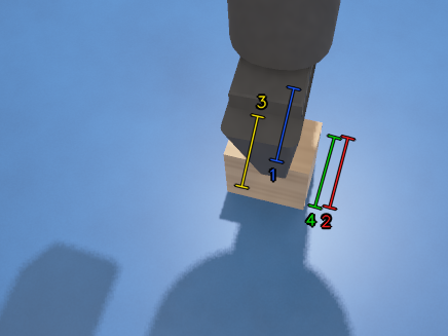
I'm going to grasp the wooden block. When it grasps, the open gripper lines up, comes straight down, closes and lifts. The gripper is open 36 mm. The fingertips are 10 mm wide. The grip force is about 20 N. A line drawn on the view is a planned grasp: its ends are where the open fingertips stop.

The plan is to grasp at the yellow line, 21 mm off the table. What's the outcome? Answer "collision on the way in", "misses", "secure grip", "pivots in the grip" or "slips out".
secure grip
